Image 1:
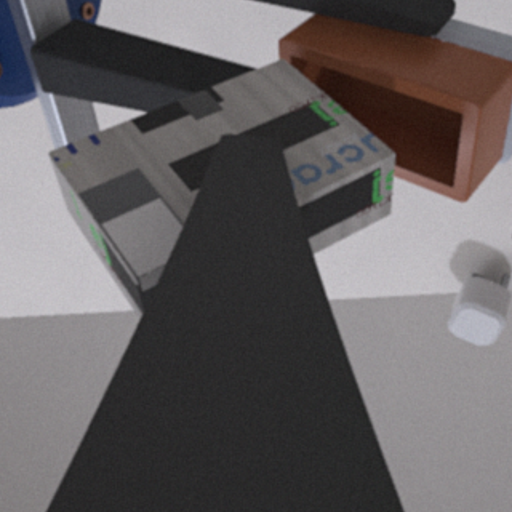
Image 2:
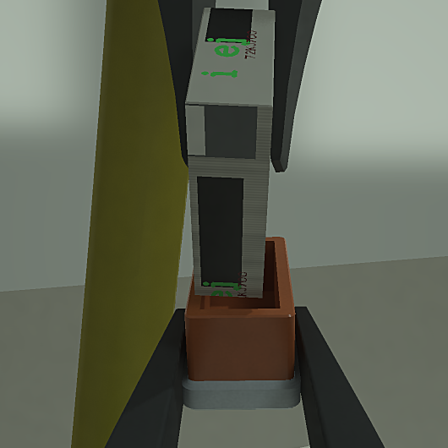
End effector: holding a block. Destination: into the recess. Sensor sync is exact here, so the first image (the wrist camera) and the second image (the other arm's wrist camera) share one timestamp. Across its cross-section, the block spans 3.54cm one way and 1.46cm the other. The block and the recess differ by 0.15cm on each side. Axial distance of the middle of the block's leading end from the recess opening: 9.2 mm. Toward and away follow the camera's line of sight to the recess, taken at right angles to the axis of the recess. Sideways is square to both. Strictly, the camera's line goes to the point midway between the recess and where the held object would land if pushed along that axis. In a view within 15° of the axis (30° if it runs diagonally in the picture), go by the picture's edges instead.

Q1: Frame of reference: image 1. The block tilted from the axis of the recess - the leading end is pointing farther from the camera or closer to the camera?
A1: closer
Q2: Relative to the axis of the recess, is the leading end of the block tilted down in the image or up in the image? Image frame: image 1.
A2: down
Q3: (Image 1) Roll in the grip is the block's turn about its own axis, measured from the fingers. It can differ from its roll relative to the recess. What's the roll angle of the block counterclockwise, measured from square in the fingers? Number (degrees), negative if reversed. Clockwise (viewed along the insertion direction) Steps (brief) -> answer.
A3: Across its leading end, its midline runs from (336,102) to (336,162)
Square in the fingers, that would run from (337,103) to (334,160)
So it's rolled about 4° counterclockwise
Answer: 4
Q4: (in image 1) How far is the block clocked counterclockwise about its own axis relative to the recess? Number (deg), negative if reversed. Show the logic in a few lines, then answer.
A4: Across its leading end, its midline runs from (336,102) to (336,162)
Matched to the recess, that would run from (335,101) to (337,162)
So it's rolled about 2° clockwise
Answer: -2
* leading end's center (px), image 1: (336,133)
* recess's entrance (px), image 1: (370,120)
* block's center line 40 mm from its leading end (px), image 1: (145,220)
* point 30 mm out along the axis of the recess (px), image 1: (282,204)
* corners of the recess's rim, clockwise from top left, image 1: (290,54), (463,113), (453,188), (293,126)
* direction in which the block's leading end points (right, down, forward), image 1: [0.82, -0.42, 0.39]
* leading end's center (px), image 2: (233,240)
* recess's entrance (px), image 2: (241,271)
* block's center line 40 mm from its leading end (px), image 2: (234,92)
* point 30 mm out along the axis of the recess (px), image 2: (238,151)
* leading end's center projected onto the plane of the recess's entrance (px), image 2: (233,275)
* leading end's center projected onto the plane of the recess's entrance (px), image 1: (361,110)
